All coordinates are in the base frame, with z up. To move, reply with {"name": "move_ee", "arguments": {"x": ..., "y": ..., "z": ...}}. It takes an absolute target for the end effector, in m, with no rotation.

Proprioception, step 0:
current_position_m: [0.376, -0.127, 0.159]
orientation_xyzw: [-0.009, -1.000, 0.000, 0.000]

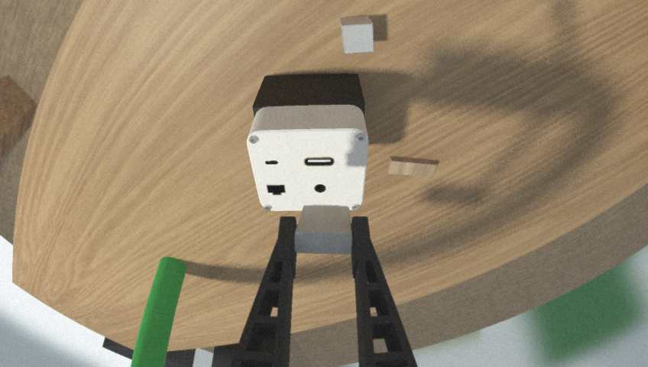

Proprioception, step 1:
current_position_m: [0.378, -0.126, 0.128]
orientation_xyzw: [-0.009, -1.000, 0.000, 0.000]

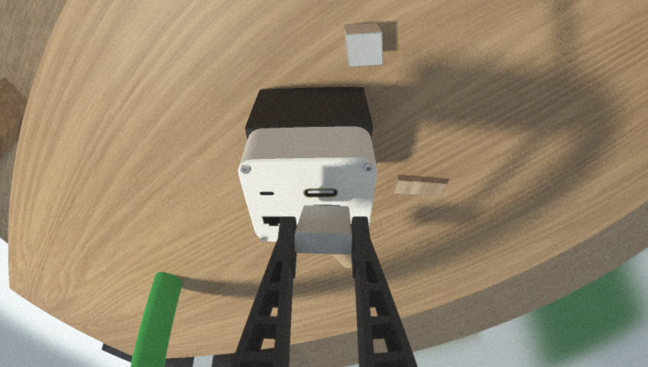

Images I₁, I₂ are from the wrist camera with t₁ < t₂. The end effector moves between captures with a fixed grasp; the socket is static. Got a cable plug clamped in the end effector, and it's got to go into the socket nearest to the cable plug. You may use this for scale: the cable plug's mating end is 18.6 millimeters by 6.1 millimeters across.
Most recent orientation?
[-0.009, -1.000, 0.000, 0.000]
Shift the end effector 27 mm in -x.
{"name": "move_ee", "arguments": {"x": 0.351, "y": -0.126, "z": 0.128}}
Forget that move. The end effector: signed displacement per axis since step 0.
[0.002, 0.001, -0.031]
